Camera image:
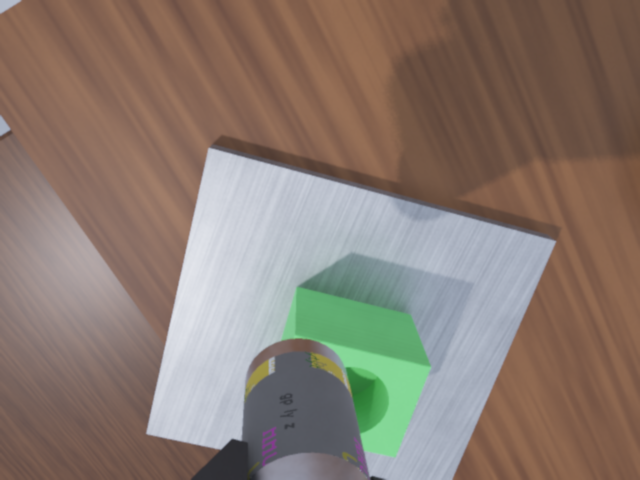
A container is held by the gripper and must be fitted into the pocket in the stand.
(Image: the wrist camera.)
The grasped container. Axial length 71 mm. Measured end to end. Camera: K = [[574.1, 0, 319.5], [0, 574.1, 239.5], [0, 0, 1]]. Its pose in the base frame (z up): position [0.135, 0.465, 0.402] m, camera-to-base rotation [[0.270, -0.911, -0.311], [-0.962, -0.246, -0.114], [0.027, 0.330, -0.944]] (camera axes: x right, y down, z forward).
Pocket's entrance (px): (349, 402)
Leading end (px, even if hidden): (296, 378)
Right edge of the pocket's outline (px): (389, 399)
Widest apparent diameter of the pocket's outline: 80 px
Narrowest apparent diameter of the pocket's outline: 68 px
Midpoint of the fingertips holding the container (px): (305, 471)
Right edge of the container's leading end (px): (339, 373)
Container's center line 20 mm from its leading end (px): (299, 423)
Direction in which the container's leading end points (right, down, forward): [-0.09, -0.37, 0.93]
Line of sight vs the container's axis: 35°
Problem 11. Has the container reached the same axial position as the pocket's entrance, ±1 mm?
No
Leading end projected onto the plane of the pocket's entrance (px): (297, 310)
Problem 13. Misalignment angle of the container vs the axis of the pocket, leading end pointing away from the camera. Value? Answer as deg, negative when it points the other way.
-3
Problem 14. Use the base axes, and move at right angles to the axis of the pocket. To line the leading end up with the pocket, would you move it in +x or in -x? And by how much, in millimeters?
33.2 mm -x
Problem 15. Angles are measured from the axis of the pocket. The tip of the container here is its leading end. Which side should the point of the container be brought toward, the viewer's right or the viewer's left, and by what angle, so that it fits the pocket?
The viewer's right, 3°
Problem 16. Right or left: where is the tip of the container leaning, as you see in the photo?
left
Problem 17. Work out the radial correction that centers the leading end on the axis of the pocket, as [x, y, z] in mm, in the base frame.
[-33.2, -29.7, 0.0]
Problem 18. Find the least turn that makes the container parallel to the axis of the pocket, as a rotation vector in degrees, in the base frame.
[-4, 1, 0]
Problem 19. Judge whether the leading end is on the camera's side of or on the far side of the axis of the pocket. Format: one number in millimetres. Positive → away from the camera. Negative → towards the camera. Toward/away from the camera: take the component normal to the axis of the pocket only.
-41.0
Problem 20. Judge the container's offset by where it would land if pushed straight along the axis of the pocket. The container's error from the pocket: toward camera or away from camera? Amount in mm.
Toward camera, 41.0 mm.
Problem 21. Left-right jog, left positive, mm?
-17.2 mm
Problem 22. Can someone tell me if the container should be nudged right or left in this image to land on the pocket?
It should be nudged right.
